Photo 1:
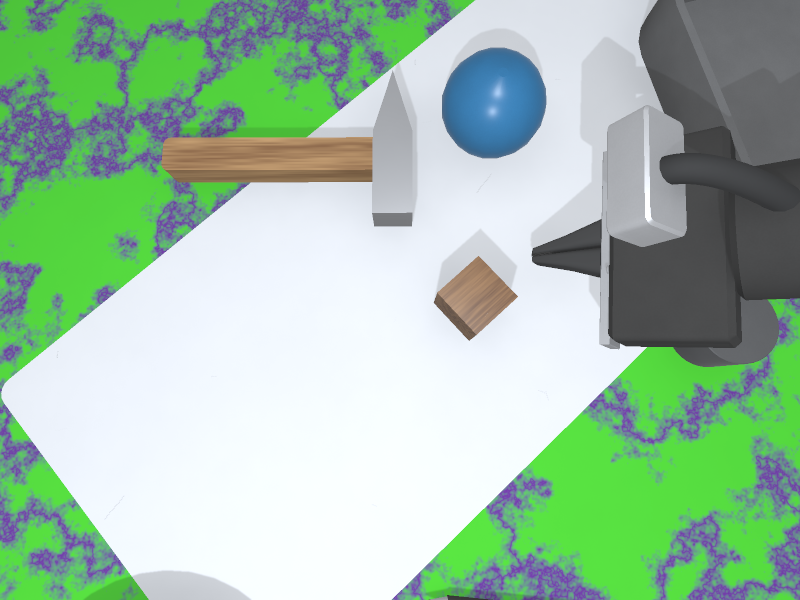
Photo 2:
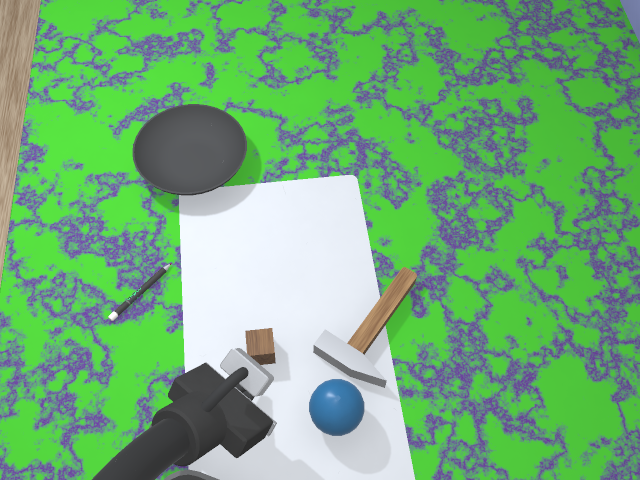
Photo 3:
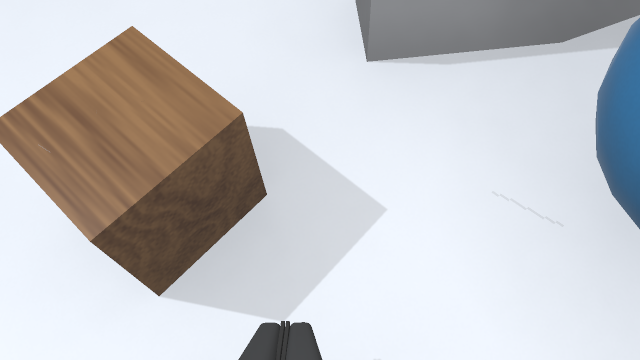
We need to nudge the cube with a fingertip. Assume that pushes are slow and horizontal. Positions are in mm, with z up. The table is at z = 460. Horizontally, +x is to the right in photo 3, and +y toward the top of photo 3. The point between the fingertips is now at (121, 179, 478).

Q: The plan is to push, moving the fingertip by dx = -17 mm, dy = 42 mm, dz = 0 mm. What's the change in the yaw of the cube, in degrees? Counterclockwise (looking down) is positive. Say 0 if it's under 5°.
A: 21
